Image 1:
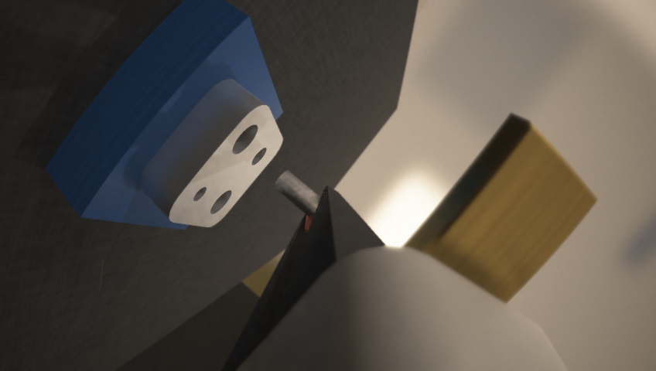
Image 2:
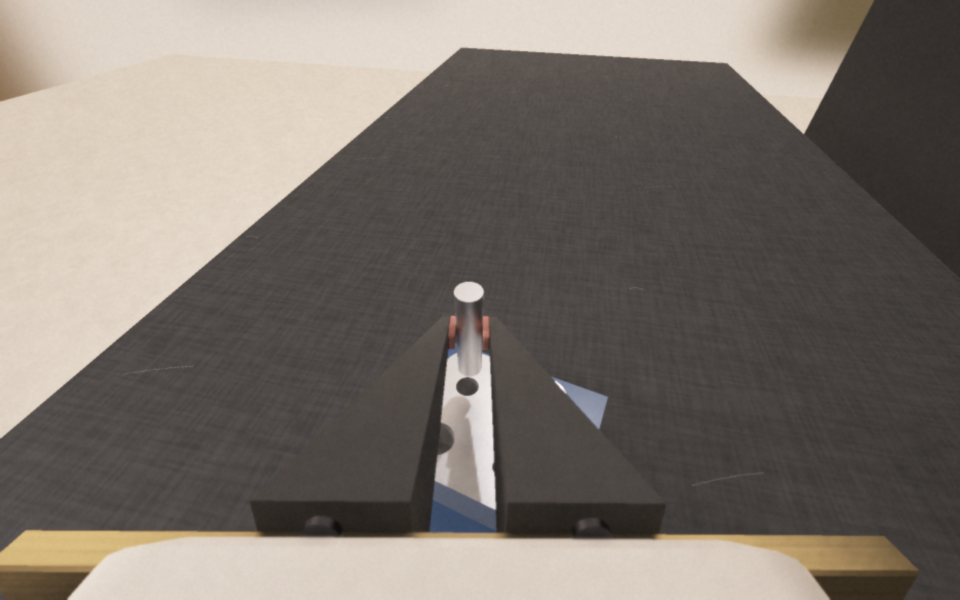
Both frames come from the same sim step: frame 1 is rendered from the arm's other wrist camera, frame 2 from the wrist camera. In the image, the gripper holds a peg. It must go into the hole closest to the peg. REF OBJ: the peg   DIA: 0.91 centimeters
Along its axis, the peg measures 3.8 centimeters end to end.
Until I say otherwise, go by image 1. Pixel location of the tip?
(281, 179)
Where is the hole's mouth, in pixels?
(259, 156)
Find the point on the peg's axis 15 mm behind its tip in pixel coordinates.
(309, 202)
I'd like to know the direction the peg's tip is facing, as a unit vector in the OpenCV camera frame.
[-0.77, -0.62, 0.15]
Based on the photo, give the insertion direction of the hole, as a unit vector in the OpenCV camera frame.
[-0.78, -0.62, 0.10]
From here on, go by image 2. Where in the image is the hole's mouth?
(467, 386)
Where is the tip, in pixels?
(469, 366)
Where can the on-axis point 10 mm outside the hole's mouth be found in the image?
(467, 370)
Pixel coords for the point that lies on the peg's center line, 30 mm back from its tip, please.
(469, 310)
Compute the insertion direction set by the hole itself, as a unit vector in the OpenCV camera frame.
[-0.01, 0.75, 0.66]
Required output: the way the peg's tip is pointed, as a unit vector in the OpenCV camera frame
[-0.01, 0.72, 0.70]
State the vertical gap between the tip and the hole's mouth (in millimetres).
13.9 mm
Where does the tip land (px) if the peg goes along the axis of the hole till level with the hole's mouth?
(469, 388)
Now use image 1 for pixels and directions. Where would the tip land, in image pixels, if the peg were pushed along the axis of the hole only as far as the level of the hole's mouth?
(256, 158)
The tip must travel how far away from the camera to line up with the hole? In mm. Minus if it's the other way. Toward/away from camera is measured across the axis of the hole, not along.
0.8
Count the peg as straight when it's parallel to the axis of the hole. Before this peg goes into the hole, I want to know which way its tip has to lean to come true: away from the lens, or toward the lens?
Toward the lens
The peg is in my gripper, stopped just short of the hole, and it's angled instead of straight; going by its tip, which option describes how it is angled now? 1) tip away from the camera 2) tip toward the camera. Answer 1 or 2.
1
